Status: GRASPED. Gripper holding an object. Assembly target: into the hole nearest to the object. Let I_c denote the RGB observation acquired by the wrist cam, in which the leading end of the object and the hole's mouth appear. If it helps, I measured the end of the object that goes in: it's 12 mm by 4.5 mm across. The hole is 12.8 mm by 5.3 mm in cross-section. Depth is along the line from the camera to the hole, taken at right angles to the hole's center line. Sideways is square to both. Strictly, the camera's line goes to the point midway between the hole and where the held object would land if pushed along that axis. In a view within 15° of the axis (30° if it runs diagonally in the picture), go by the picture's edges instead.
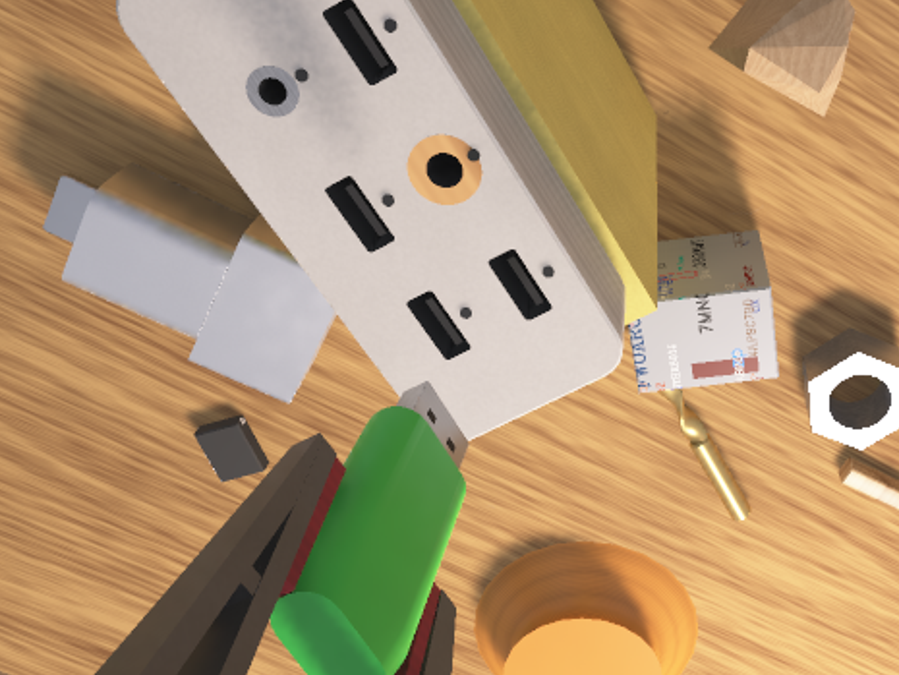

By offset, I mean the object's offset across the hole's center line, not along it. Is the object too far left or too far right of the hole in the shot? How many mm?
Right, 4 mm

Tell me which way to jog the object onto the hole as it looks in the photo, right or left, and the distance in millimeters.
Left, 4 millimeters

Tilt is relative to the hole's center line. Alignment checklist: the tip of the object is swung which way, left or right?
right

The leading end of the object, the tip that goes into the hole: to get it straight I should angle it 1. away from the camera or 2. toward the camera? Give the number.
2

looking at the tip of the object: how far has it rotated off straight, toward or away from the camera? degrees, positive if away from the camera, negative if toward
+3°

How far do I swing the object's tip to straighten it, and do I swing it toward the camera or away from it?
3°, toward the camera
